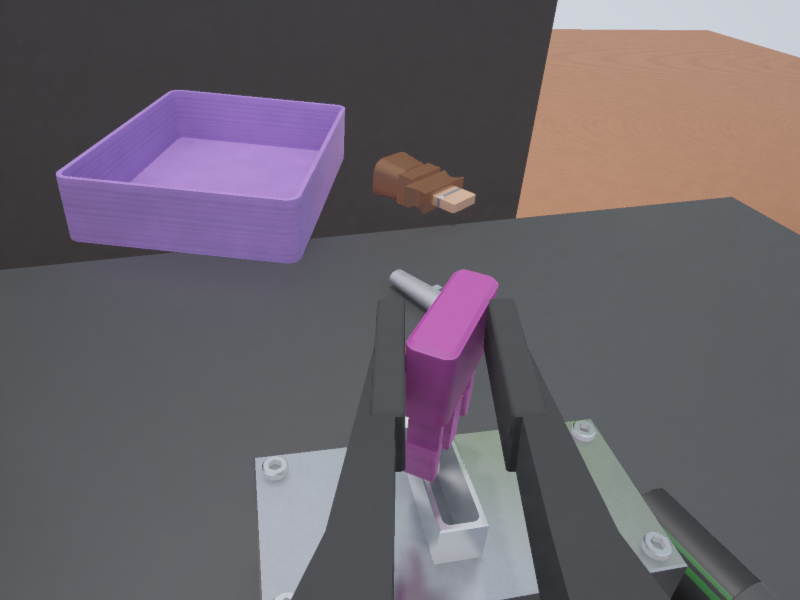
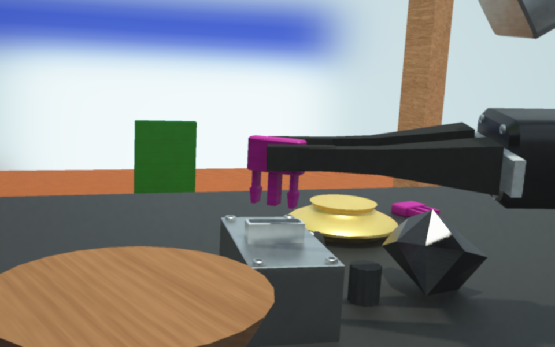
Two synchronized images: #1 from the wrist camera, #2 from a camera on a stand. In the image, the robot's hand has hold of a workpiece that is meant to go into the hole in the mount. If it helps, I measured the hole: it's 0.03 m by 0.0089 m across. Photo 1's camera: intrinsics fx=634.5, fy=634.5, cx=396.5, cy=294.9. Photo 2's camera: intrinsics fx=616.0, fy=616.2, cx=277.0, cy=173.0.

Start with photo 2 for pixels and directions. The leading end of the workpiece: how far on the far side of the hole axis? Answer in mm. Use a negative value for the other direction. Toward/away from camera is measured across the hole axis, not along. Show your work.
Photo 2: bottom at [273, 204], hole at [274, 220]
Photo 1: bottom at [437, 438], hole at [444, 471]
Let g be the gap along the axis, d the offset away from photo 2's camera, and s the offset to the right in photo 2
s ≈ -1.1 mm
In photo 2 it looks 9.0 mm out along the axis: 0.97 g + 0.25 d = 9.0
In photo 1 it looks -3.0 mm across the axis (right is positive): 0.99 d + 0.16 s = -3.0
Solving: g = 10.0 mm, d = -2.9 mm
Answer: -2.9
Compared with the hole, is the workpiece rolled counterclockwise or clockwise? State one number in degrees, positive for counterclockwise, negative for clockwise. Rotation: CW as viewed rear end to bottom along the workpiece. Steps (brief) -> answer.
Across its bottom, its midline runs from [253, 201] to [295, 207]
Matched to the hole, that would run from [251, 204] to [295, 204]
So it's rolled about 36° clockwise
Answer: -36
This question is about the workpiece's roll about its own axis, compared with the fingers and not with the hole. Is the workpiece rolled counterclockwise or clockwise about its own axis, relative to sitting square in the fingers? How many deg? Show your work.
Across its bottom, its midline runs from [253, 201] to [295, 207]
Square in the fingers, that would run from [251, 203] to [296, 205]
So it's rolled about 22° clockwise
Answer: Clockwise, 22 degrees
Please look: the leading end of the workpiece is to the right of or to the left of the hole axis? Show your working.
Bottom at [273, 204], hole at [274, 220]
Gap along the axis ≈ 10.0 mm
Pushed straight in, it lands at [272, 221]
Its miss has a component of 1.9 px left
Scale that way ≈ 1.75 px/mm
Offset = 1.9 / 1.75 = 1.1 mm
Answer: Left
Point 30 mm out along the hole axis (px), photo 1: [459, 378]
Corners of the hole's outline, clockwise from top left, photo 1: [412, 429], [444, 425], [481, 520], [444, 526]
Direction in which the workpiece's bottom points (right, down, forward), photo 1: [-0.07, 0.83, 0.55]
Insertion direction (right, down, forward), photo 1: [-0.07, 0.83, 0.55]
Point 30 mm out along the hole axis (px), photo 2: [277, 169]
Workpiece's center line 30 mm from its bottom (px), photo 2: [276, 152]
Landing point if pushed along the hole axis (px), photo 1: [432, 467]
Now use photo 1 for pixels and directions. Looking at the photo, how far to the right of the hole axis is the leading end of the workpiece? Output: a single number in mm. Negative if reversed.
-3.0
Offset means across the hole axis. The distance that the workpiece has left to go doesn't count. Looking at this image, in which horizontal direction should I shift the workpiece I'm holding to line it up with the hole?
To the right.
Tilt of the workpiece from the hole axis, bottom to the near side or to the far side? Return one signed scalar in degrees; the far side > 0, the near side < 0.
0
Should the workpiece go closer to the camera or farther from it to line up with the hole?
Closer
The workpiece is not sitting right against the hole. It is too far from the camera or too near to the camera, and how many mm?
Too far from the camera, by 0.7 mm.
